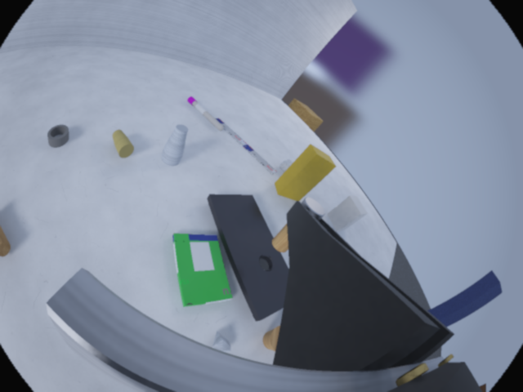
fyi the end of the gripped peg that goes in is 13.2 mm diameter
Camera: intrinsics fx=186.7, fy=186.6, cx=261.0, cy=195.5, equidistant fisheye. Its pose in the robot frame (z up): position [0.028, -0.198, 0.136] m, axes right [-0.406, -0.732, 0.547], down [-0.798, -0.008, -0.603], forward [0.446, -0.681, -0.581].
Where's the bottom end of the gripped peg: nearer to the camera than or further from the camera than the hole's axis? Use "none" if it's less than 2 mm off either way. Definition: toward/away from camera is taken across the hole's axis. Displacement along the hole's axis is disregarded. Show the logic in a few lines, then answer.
Tip at [279, 244], hole at [266, 262]
Gap along the axis ≈ 34.6 mm
Pushed straight in, it lands at [254, 262]
Its miss has a component of 10.2 px nearer to the camera
Scale that way ≈ 0.88 px/mm
Offset = 10.2 / 0.88 = 11.6 mm
Final answer: nearer
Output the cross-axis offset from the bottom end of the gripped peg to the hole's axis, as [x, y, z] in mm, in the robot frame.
[-3.2, -12.6, 0.0]
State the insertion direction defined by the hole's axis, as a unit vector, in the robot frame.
[0.00, 0.00, -1.00]
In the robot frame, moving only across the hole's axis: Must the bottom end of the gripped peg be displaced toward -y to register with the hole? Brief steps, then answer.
Move toward the bottom of the picture ≈ 5.8 mm, along [-0.98, -0.21, 0.00]
Move further from the camera ≈ 11.6 mm, along [0.21, -0.98, 0.00]
y: 5.8 × -0.21 + 11.6 × -0.98 = -12.6 mm
Final answer: yes
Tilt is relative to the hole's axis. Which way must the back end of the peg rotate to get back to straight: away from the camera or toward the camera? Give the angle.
Toward the camera, 3°
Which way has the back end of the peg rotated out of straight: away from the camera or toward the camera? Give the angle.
Away from the camera, 3°
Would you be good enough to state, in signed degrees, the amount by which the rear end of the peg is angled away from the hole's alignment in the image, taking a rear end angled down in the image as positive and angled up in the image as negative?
-9°
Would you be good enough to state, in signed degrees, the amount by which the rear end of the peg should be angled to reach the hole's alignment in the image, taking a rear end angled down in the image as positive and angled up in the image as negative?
+9°
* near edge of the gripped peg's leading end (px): [274, 248]
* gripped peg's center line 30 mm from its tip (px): [305, 216]
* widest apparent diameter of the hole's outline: 16 px
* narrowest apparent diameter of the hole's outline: 12 px
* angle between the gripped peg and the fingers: 76°
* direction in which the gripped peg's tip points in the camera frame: [-0.49, 0.72, 0.48]
